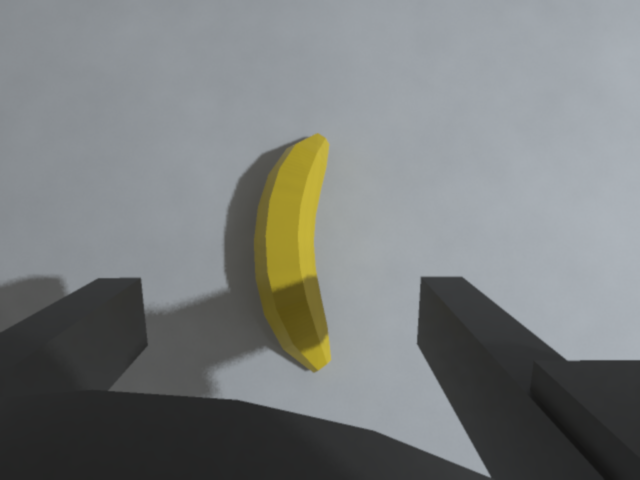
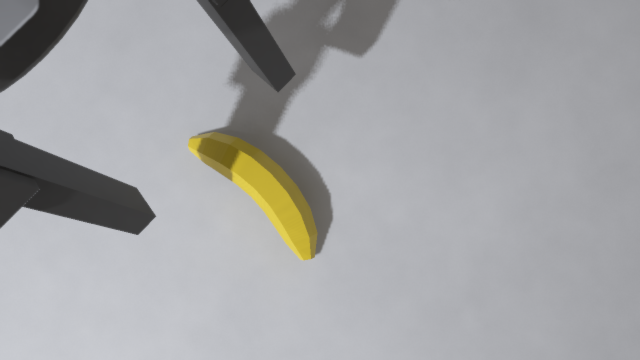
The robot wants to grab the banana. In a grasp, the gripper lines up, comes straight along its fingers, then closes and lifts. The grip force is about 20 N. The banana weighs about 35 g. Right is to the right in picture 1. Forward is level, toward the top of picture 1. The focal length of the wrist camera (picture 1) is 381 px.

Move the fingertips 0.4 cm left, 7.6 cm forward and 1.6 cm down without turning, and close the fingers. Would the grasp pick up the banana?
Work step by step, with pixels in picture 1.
Open fingertips: (173, 121) and (388, 122)
Their height above the table: 3.5 cm
Way in: clear.
Between the pads: nothing. They close 1.2 cm short of it.
Answer: No

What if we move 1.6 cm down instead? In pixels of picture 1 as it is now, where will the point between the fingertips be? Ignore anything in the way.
(286, 311)

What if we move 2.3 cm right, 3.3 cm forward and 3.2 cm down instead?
(344, 234)

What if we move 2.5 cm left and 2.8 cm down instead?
(223, 312)

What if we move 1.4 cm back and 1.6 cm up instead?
(276, 359)

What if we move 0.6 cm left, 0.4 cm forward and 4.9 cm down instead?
(278, 305)

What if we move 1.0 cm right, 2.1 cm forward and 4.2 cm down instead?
(315, 264)
